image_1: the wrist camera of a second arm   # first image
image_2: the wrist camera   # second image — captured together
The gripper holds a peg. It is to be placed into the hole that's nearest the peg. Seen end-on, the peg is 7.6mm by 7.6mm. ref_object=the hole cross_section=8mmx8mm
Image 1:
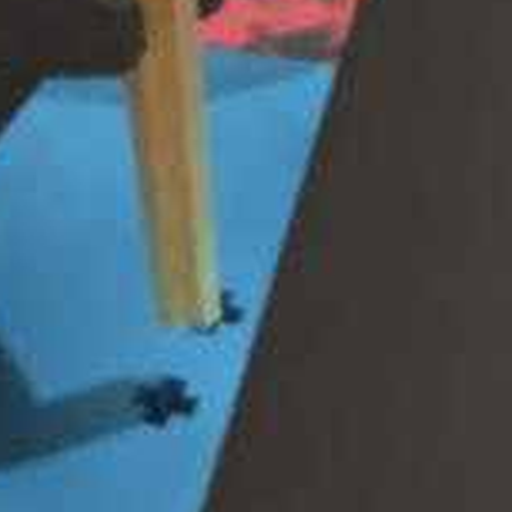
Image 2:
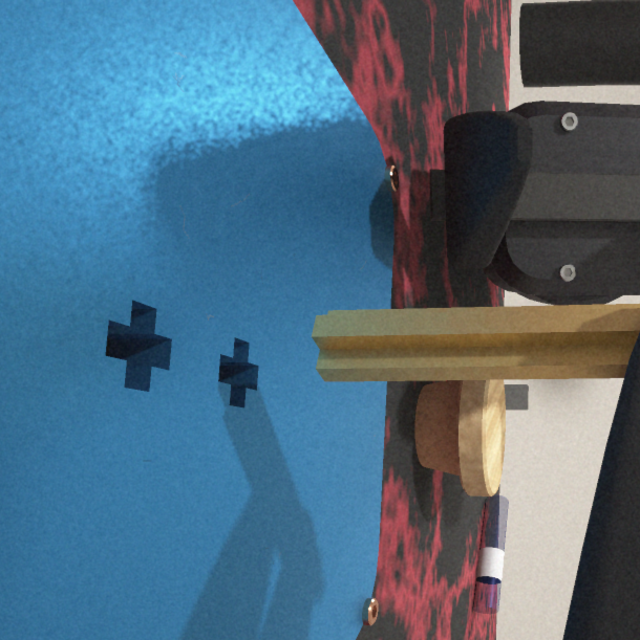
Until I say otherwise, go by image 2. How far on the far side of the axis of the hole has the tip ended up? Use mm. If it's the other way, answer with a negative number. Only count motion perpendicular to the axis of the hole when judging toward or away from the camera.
-3.2

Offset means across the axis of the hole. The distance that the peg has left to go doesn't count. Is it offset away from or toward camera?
Toward

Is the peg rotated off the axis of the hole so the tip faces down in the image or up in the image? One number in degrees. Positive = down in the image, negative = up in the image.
+1.3

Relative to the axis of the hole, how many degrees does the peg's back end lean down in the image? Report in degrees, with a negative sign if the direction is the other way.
-1.3

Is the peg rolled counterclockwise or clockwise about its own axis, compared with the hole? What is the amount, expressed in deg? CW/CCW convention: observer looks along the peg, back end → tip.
22.1° clockwise

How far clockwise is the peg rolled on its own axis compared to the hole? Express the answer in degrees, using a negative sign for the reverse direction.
+22.1

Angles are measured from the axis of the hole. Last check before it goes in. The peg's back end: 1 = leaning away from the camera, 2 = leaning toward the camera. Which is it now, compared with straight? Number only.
1

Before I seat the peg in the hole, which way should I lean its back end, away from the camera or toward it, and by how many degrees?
Toward the camera, by 1.9 degrees.
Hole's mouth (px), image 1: (164, 401)
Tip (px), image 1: (187, 308)
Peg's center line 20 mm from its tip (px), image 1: (172, 167)
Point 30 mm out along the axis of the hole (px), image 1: (134, 198)
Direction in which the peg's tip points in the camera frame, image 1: [0.04, 0.66, 0.75]
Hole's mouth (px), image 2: (239, 373)
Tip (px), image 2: (326, 345)
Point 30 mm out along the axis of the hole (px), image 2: (490, 375)
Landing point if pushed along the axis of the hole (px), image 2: (222, 345)
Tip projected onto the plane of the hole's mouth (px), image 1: (196, 383)

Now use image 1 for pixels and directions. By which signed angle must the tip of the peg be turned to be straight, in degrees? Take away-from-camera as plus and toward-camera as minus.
-2.2°

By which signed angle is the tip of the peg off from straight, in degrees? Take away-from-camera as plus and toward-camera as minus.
+2.2°

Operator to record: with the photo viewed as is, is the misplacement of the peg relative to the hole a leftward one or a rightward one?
Rightward
